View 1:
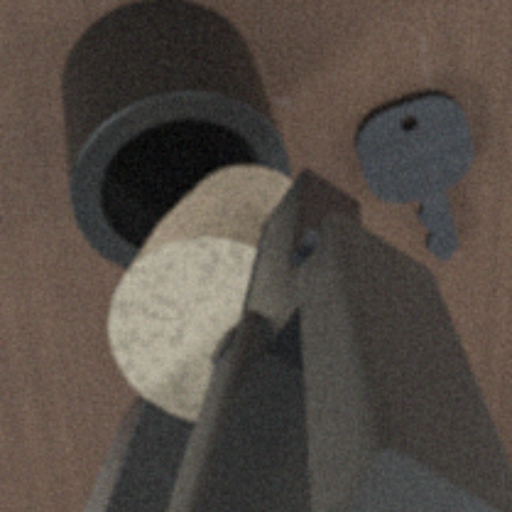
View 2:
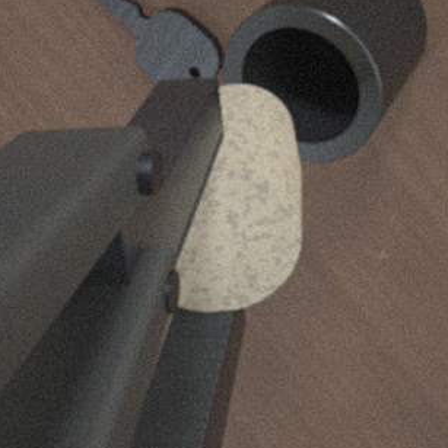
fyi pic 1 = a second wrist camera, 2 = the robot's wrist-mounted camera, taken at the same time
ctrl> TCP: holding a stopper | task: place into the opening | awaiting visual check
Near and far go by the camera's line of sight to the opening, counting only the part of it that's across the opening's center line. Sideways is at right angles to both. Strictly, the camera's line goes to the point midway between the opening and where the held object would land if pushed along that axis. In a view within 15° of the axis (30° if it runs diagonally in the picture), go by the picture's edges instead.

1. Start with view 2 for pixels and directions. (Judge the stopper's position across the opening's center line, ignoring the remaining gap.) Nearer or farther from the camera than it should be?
farther
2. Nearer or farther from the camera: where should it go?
nearer
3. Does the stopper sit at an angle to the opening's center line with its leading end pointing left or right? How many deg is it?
left, 15°
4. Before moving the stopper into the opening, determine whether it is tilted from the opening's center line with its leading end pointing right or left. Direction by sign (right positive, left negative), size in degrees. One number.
-15
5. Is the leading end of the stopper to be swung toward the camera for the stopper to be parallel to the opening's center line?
yes
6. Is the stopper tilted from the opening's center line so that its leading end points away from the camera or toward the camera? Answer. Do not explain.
away
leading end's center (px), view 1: (250, 228)
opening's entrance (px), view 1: (183, 189)
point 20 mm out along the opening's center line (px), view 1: (198, 258)
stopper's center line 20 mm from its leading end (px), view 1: (230, 283)
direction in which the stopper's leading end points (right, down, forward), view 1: [0.04, -0.29, 0.95]
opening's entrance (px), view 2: (299, 86)
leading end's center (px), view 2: (239, 132)
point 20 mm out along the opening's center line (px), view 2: (257, 132)
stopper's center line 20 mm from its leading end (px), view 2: (225, 186)
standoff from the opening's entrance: 13.2 mm
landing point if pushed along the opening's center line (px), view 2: (268, 103)
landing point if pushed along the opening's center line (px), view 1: (238, 185)
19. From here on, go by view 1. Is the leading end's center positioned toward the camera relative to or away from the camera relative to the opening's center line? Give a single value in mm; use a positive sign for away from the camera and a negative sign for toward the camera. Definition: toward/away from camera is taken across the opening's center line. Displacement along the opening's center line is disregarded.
2.0
